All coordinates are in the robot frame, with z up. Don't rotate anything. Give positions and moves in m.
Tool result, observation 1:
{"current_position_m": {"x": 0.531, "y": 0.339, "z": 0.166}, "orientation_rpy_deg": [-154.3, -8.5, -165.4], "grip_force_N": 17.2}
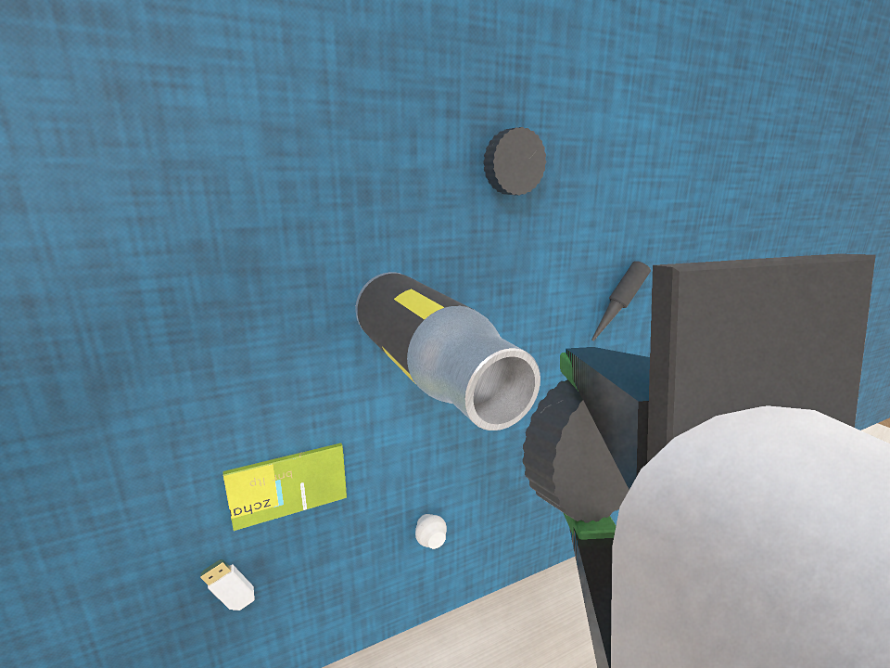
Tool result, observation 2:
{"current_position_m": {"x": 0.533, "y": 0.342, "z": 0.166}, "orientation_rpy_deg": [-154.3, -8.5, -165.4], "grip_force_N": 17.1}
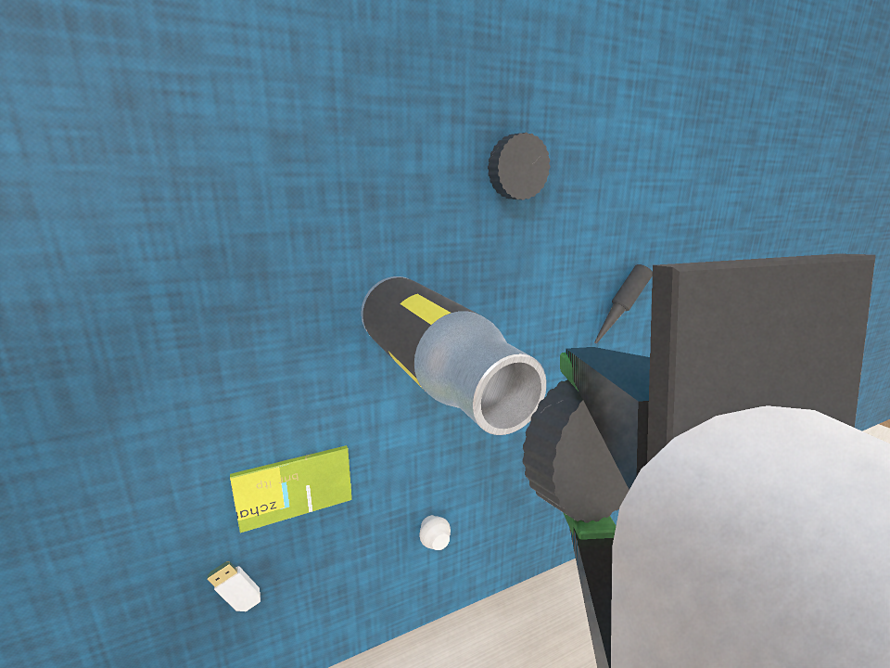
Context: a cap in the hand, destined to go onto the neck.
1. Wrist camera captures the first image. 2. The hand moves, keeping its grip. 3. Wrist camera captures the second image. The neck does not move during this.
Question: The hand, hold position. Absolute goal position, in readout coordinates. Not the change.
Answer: {"x": 0.533, "y": 0.342, "z": 0.166}

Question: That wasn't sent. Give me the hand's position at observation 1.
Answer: {"x": 0.531, "y": 0.339, "z": 0.166}

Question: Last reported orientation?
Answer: [-154.3, -8.5, -165.4]

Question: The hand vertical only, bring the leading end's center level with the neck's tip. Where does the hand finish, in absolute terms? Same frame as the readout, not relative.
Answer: {"x": 0.533, "y": 0.342, "z": 0.126}
